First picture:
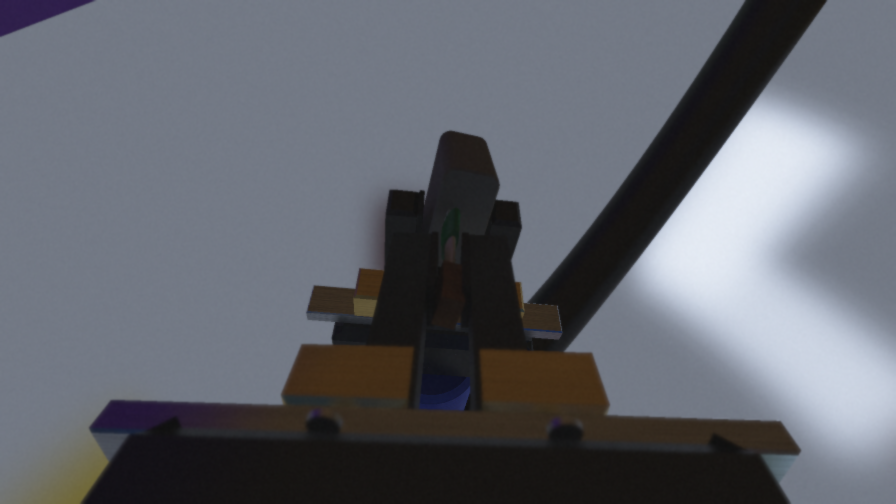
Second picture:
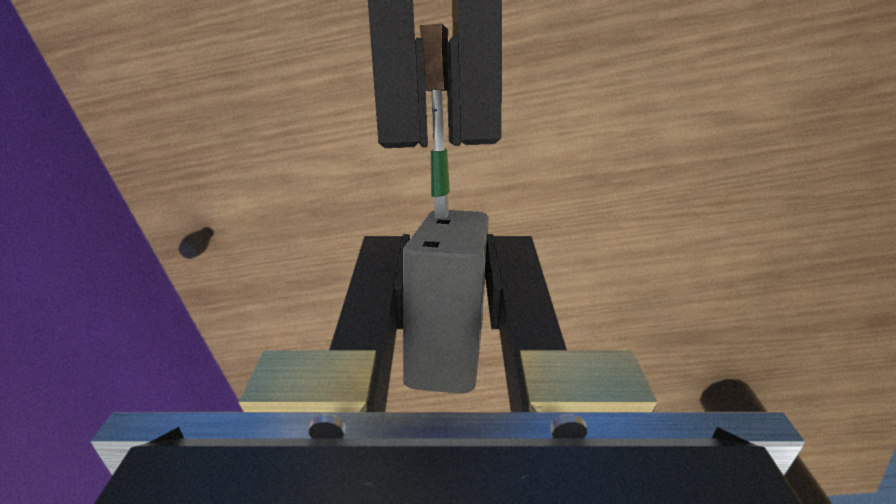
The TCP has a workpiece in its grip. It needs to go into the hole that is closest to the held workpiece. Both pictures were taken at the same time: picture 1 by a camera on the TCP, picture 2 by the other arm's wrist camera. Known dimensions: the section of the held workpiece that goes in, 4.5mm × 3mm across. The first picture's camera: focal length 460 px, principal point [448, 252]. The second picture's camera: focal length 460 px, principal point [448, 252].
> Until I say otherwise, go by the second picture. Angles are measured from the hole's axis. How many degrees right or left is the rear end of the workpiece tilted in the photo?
4° left.
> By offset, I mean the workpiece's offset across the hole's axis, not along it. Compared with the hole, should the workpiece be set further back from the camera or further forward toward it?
Further forward
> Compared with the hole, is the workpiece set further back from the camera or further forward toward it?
Further back
